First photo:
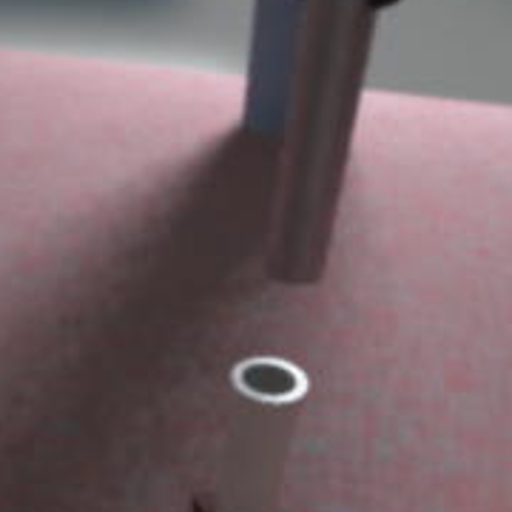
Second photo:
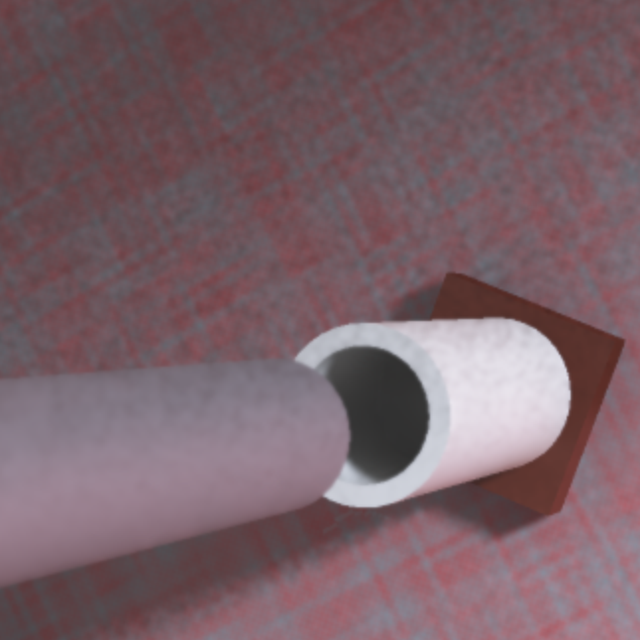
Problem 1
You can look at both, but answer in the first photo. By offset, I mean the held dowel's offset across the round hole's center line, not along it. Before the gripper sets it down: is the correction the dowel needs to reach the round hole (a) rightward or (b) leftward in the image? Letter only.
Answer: b

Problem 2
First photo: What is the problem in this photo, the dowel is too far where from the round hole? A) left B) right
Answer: B

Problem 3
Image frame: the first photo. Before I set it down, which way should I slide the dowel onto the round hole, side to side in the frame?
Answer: Left

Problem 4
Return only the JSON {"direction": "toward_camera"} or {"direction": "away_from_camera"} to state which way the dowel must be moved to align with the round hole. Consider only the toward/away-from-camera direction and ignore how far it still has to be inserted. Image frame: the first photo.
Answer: {"direction": "toward_camera"}
